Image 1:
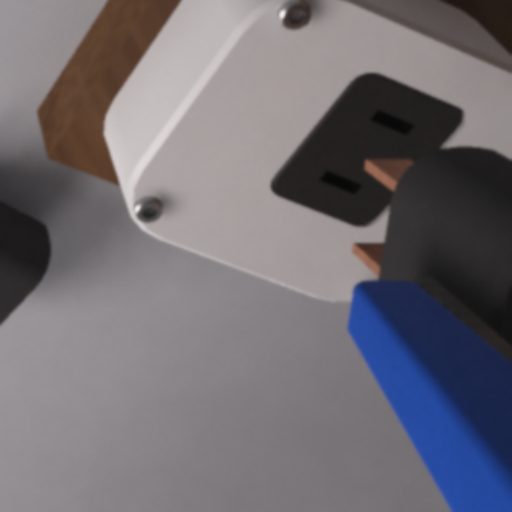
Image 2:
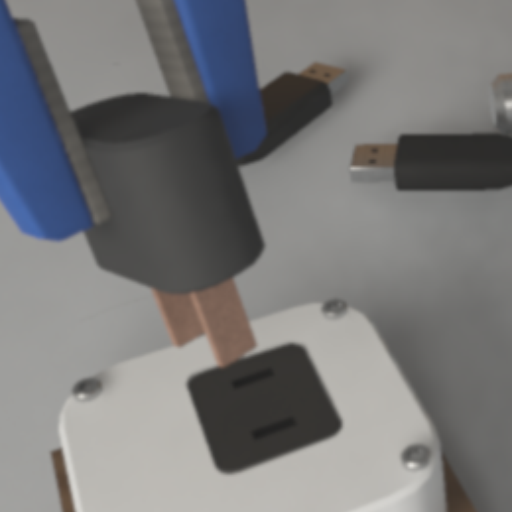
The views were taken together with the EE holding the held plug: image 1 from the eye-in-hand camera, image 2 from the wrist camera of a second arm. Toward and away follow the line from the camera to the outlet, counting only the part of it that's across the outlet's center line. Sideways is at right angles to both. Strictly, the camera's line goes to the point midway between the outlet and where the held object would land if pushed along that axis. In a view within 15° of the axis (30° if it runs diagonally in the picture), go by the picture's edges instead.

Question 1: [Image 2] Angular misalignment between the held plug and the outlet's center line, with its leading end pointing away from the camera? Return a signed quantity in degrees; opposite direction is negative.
-15

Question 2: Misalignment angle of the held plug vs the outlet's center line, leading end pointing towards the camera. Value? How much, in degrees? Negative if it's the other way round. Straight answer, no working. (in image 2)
+15

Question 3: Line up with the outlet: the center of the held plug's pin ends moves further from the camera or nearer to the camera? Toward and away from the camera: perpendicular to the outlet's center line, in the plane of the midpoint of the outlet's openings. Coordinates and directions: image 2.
Further

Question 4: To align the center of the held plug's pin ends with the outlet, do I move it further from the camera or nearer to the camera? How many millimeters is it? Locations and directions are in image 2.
Further, 1 mm

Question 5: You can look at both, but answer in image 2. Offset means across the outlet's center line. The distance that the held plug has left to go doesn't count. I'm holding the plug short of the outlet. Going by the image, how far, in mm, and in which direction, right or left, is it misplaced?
5 mm, left

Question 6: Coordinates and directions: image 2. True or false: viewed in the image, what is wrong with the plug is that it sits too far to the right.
False

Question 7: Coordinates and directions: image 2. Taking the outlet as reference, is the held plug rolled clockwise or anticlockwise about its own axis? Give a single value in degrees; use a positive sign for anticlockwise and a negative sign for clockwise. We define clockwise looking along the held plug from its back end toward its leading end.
+22

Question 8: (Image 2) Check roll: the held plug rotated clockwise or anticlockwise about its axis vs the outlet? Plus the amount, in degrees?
Anticlockwise, 22 degrees

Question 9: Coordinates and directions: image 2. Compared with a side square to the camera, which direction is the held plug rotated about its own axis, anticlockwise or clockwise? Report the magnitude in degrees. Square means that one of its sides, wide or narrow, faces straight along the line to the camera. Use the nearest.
Anticlockwise, 24 degrees

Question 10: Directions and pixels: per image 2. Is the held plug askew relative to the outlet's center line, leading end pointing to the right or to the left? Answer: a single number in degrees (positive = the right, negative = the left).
+6

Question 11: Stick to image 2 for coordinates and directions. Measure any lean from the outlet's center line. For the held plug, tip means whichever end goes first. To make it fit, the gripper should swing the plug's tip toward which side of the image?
Left
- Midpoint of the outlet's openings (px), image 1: (366, 153)
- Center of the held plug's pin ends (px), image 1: (379, 205)
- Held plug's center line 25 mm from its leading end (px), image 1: (486, 292)
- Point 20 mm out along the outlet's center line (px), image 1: (425, 240)
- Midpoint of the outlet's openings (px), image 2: (263, 402)
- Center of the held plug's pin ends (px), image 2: (215, 347)
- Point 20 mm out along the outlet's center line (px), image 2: (242, 312)
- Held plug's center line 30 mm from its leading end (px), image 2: (148, 172)
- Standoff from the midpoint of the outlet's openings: 15 mm
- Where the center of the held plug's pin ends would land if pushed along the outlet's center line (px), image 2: (233, 413)
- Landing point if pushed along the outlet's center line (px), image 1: (338, 143)

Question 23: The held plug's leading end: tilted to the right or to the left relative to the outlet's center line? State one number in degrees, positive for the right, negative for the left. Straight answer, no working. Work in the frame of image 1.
-11

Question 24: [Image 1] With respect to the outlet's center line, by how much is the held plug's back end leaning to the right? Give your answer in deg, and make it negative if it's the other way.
+11

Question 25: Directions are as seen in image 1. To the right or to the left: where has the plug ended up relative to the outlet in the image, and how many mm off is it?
To the left, 3 mm

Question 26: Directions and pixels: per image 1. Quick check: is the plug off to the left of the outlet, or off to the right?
It's off to the left.
